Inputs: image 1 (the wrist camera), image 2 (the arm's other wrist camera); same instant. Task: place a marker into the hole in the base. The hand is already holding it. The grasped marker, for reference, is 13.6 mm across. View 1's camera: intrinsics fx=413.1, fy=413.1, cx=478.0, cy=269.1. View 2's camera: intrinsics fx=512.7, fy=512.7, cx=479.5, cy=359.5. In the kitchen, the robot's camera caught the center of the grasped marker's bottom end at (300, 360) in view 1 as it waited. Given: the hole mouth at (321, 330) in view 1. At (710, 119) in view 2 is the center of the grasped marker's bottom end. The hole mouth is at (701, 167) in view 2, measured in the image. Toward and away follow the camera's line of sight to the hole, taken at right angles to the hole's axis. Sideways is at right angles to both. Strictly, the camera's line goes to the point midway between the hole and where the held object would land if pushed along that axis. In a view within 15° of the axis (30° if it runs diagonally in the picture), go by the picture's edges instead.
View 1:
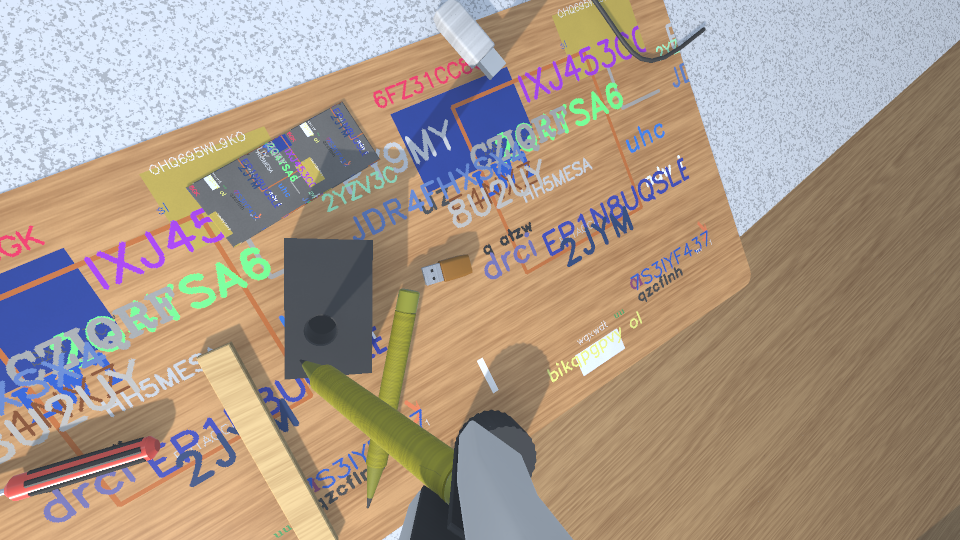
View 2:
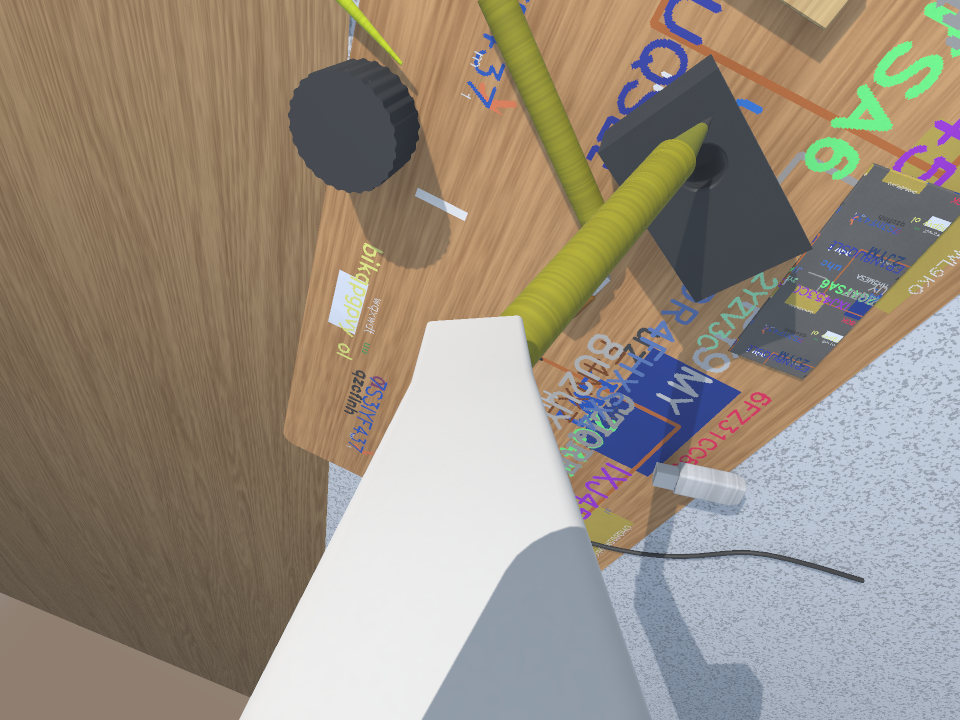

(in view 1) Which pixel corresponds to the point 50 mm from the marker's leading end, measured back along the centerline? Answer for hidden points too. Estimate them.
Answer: (343, 393)

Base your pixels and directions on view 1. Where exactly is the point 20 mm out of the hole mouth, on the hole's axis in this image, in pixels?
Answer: (319, 338)

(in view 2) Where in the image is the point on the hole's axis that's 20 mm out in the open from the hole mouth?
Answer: (704, 186)

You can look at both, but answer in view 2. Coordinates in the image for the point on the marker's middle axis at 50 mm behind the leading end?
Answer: (644, 194)

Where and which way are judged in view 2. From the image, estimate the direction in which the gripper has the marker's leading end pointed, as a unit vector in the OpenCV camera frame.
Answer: [0.59, -0.66, 0.47]

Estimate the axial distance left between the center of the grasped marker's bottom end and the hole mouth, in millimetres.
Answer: 5.6 mm

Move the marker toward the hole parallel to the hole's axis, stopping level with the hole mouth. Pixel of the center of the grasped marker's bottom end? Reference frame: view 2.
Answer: (709, 115)

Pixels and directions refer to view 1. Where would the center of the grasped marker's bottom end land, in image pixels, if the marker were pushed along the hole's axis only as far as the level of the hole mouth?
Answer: (301, 357)

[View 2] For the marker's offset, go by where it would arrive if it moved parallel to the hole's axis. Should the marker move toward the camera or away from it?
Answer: away

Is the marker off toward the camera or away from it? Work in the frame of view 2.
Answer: toward

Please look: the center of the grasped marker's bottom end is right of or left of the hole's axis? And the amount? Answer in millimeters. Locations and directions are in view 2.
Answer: Right, 5.9 mm

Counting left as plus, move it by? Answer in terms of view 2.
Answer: 5.9 mm

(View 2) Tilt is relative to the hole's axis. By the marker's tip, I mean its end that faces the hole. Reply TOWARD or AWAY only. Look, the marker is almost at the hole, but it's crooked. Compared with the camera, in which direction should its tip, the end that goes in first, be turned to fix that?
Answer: AWAY

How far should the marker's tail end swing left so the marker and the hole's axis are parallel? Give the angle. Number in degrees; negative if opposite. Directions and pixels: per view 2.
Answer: -24.9

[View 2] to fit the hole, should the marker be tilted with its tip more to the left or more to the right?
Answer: left

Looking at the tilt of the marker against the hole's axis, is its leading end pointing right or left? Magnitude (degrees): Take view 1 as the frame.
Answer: Left, 24.6 deg

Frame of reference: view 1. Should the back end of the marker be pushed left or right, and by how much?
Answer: Left, 24.6°

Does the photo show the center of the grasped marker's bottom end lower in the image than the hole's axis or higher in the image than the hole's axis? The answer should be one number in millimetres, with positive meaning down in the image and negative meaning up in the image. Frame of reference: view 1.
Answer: 14.5

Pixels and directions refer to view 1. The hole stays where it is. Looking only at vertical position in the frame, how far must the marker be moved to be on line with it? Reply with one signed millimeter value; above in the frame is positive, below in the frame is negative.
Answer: +14.5 mm
